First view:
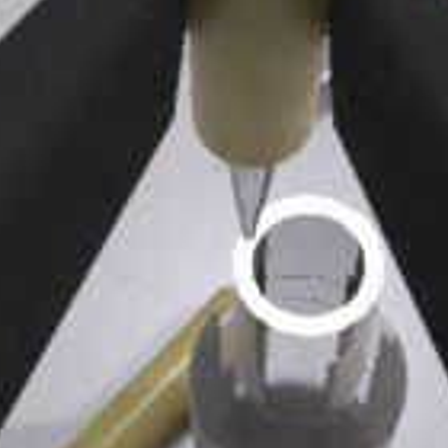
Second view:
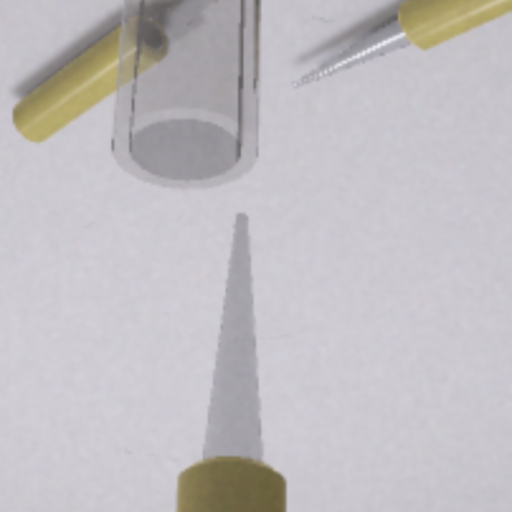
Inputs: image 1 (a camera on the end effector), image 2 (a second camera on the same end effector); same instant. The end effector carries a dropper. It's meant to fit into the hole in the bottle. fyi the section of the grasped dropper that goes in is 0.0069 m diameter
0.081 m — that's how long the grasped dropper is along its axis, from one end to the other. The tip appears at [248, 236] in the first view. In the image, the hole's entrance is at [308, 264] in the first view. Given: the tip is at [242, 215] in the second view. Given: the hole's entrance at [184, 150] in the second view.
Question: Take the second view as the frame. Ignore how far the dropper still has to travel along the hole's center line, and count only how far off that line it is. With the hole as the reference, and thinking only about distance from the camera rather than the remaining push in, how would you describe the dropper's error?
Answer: Closer to the camera than the target

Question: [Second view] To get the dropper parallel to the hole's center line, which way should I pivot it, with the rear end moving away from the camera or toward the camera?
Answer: Away

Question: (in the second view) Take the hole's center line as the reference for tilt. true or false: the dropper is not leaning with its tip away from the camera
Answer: false
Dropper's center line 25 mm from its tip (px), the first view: [252, 152]
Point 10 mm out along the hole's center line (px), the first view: [311, 231]
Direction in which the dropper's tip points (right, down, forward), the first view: [-0.02, 0.57, 0.82]
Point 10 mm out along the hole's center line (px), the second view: [181, 218]
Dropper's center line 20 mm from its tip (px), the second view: [236, 360]
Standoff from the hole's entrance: 10 mm
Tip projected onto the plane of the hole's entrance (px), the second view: [243, 148]
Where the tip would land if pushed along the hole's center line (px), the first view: [248, 269]
